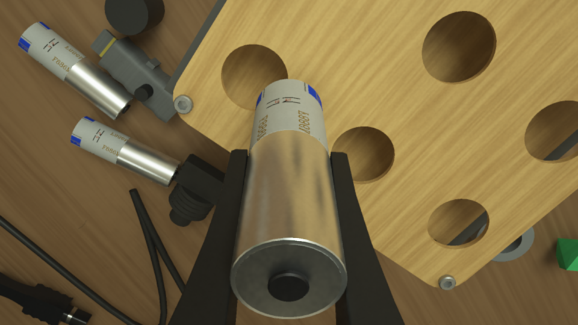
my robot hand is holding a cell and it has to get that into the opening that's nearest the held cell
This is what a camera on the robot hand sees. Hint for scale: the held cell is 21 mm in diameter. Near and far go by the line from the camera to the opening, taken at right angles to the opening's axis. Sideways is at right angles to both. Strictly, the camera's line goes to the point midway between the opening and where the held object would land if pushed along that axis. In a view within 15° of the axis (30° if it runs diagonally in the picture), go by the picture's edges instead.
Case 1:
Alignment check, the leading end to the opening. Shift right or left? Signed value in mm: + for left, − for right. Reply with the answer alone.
13.7

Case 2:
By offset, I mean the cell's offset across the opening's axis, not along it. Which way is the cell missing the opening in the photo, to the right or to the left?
It's missing it to the right.

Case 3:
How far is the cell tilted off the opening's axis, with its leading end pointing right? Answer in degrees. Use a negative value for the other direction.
-6

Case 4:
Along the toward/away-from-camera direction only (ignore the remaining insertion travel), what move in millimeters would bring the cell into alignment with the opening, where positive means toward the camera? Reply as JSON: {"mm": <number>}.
{"mm": 4.0}

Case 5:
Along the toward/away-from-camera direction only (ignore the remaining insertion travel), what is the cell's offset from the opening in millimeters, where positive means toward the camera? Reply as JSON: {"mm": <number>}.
{"mm": -4.0}

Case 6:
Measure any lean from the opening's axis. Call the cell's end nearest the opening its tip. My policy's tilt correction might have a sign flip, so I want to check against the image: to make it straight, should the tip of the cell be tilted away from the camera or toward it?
The tip should be tilted away from the camera.

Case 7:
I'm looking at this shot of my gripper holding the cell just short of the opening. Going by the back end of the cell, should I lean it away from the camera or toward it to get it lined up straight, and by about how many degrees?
Toward the camera, 6°

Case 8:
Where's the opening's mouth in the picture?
(254, 78)

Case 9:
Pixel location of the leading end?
(288, 109)

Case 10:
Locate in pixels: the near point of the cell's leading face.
(301, 80)

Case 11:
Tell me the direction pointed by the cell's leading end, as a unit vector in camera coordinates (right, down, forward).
[0.00, -0.55, 0.84]

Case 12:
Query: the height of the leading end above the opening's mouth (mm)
4.0

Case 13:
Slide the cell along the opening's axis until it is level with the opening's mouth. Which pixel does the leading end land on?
(289, 105)

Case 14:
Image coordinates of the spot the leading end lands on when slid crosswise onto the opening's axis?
(252, 81)
